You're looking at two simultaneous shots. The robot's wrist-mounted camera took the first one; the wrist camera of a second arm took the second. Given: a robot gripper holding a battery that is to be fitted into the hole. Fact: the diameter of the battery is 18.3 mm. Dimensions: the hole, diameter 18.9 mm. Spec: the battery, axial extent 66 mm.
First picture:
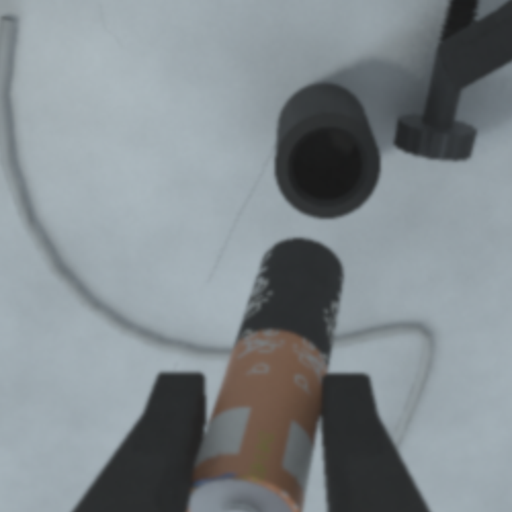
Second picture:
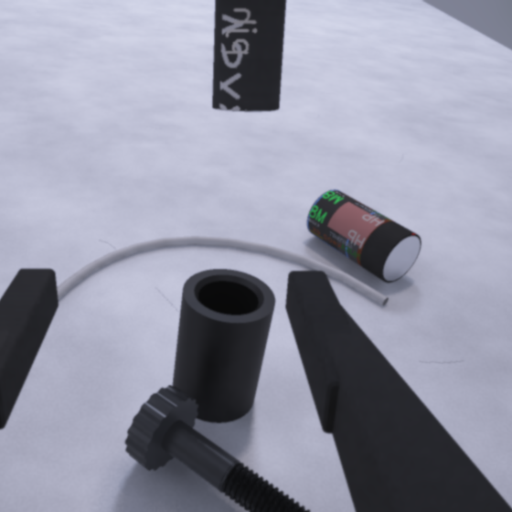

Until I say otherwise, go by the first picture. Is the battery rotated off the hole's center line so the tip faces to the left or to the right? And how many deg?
10° right
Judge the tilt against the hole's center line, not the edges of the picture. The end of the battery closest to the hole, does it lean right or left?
It leans right.
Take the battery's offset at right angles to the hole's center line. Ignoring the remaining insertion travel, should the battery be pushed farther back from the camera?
No.
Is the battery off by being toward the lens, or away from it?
Away from the lens, 6 mm.
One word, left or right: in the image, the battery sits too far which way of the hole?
left
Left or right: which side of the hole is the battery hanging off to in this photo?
left
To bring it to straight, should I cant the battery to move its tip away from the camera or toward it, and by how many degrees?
Tip away from the camera, 10°
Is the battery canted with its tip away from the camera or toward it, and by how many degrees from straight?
Tip toward the camera, 10°
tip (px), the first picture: (302, 273)
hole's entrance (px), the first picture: (327, 167)
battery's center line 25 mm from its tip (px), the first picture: (283, 347)
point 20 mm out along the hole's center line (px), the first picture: (330, 190)
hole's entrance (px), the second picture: (229, 294)
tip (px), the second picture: (245, 109)
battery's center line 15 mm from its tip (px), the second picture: (248, 50)
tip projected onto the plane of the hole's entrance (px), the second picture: (220, 275)
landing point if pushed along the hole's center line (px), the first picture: (299, 194)
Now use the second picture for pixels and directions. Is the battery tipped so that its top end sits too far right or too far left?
left
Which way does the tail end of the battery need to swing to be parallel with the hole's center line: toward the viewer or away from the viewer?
toward
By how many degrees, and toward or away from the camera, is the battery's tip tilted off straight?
13 degrees, toward the camera.
